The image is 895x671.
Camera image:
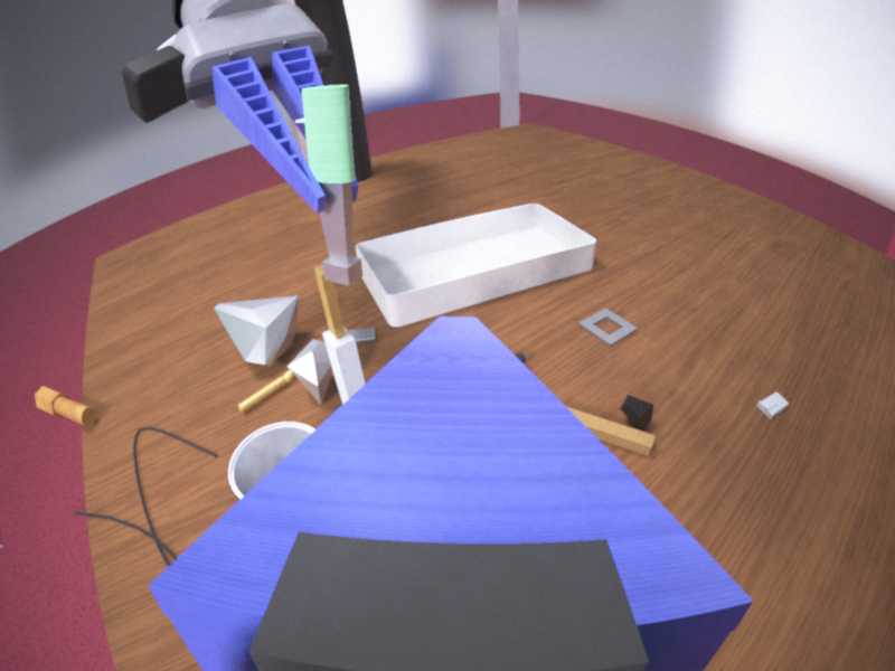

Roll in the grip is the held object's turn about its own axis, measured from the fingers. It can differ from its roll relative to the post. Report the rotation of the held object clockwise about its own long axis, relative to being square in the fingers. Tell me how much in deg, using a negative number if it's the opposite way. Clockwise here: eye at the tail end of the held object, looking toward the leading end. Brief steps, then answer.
Across its leading end, its midline runs from (331, 274) to (356, 281)
Square in the fingers, that would run from (337, 271) to (350, 284)
So it's rolled about 27° anticlockwise
Answer: -27
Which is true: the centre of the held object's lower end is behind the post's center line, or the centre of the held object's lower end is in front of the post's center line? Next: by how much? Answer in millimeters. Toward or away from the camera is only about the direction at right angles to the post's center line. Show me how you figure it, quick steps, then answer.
Leading end at (343, 277), post at (322, 267)
Gap along the axis ≈ 4.5 mm
Pushed straight on, it lands at (345, 285)
Its miss has a component of 22.4 px toward the viewer
Scale that way ≈ 0.88 px/mm
Offset = 22.4 / 0.88 = 25.5 mm
Answer: 25.5 mm in front
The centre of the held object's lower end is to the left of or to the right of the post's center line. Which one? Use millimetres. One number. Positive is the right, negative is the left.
10.3
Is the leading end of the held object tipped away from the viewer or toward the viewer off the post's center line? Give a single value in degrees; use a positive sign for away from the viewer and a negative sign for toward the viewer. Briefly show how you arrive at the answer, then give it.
Leading end at (343, 277)
50 mm back along its center line: (332, 184)
If it were straight, that would be at (326, 186)
The difference has a component of 0.8 px away from the viewer
At about 0.63 px/mm, that's 0.8 / 0.63 = 1.3 mm
Its tail end leans asin(1.3 / 50) = 1° that way, so its leading end points toward the viewer
Answer: -1
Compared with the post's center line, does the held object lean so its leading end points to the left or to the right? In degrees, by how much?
4 degrees left
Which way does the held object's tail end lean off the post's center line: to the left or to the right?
Right
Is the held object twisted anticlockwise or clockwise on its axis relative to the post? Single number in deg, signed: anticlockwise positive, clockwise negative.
27
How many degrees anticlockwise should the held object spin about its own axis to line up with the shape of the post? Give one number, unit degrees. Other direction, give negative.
-27
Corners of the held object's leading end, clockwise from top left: (324, 279), (338, 269), (363, 276), (349, 286)
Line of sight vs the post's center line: 63 degrees
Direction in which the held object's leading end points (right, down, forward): [0.00, 0.81, 0.59]
